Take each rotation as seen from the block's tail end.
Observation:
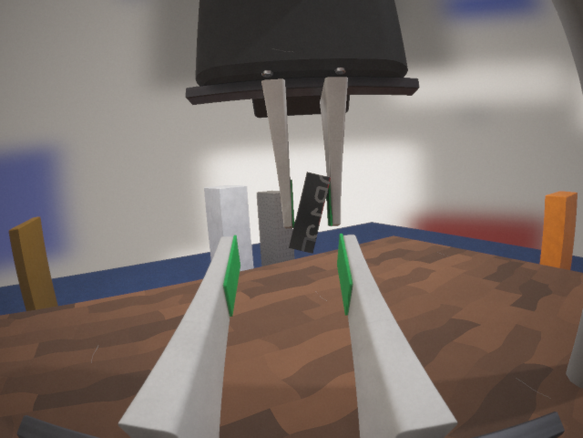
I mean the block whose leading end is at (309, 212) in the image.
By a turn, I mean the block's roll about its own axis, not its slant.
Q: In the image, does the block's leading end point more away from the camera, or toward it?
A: Toward
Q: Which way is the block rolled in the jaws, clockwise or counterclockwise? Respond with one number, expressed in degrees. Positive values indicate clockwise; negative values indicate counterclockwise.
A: -16
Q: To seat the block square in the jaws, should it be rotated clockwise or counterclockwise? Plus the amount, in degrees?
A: 16 degrees clockwise
